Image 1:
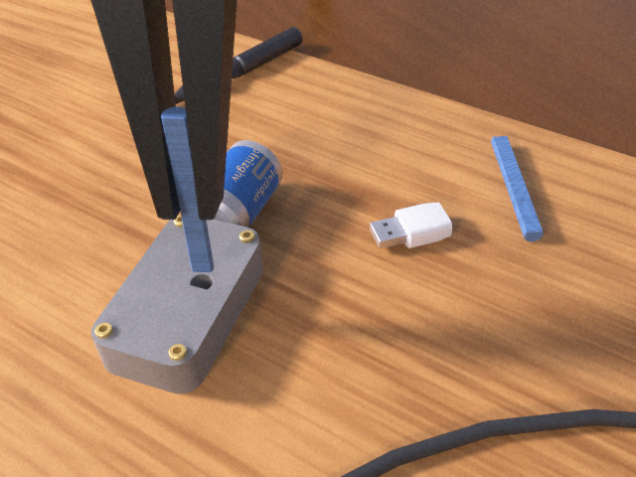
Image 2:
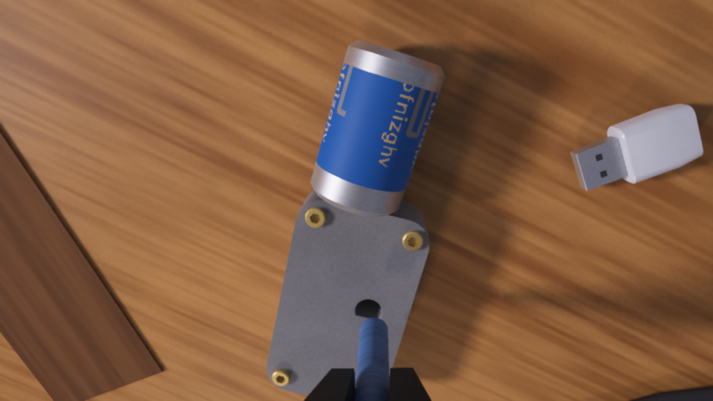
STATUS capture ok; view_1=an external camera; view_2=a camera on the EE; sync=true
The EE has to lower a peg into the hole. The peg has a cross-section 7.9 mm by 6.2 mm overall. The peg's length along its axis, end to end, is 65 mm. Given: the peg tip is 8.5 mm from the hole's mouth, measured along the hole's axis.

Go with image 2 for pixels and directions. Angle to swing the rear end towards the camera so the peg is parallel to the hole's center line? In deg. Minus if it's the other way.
-2

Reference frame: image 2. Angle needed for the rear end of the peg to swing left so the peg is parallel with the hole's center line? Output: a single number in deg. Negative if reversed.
0

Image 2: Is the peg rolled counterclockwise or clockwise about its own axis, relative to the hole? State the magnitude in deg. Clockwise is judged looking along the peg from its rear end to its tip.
17° counterclockwise

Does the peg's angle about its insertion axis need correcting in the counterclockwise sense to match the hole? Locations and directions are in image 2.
No.

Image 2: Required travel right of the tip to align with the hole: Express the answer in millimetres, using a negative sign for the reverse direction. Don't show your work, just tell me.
-2

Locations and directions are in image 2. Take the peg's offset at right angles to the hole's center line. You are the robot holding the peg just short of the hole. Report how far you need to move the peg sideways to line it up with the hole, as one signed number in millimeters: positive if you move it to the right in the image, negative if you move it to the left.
-2 mm

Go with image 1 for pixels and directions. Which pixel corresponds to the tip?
(203,268)

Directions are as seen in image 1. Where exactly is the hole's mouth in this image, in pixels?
(201,282)

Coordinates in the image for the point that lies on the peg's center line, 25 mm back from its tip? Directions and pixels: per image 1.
(193,215)

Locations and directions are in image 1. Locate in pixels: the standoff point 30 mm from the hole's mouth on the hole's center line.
(188,223)

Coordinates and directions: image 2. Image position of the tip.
(374,329)

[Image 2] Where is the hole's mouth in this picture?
(368,311)

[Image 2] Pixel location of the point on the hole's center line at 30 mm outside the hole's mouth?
(364,379)

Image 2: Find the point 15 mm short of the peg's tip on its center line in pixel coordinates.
(373,361)

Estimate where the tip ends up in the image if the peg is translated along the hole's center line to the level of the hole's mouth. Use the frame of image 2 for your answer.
(374,313)

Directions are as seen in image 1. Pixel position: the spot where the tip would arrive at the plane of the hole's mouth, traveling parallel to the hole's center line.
(206,283)

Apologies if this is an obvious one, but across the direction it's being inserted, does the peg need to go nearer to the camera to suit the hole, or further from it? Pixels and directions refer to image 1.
further

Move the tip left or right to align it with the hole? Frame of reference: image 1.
left

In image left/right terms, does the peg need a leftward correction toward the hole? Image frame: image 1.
Yes
